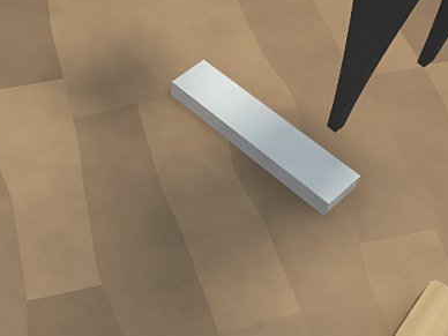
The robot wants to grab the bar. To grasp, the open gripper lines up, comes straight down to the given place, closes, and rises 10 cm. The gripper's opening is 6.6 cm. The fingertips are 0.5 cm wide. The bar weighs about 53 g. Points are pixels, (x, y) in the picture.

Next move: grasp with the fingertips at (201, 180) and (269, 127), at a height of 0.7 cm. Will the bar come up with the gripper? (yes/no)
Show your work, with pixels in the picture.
Way in: a finger hits the bar at (268, 119).
Answer: no
